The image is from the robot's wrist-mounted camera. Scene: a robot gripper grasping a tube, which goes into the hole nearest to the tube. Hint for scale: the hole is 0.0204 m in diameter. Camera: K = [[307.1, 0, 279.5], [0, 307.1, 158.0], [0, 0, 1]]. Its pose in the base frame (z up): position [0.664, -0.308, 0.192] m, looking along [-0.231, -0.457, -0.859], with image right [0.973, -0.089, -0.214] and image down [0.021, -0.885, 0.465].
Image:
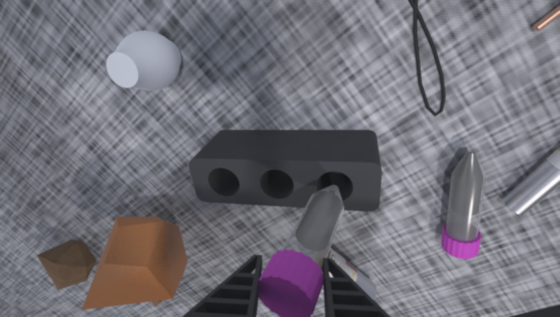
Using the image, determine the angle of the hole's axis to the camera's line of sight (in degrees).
33°
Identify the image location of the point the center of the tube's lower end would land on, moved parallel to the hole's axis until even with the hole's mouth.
(334, 185)
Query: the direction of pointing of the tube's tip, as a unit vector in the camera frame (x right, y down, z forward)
[0.39, -0.47, 0.79]
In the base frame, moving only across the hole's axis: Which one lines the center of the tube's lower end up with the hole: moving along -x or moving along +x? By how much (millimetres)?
-x, 0.1 mm
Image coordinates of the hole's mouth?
(334, 187)
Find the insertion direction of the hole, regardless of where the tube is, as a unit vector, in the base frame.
[0.00, 0.00, -1.00]
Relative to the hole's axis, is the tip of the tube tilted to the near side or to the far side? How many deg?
near side, 2°
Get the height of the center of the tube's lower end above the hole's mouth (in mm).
2.7 mm
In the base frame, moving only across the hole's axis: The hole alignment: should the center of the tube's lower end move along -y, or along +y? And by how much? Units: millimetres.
-y, 1.0 mm
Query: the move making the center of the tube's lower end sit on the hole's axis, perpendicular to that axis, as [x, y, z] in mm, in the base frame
[-0.1, -1.0, 0.0]
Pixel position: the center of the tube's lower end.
(334, 188)
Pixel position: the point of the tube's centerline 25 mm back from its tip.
(321, 216)
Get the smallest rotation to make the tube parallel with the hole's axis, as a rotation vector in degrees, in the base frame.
[-1, 11, 0]
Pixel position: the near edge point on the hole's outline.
(336, 171)
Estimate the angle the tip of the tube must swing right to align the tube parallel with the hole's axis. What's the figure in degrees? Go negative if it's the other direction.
-11
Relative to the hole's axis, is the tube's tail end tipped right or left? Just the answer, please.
left
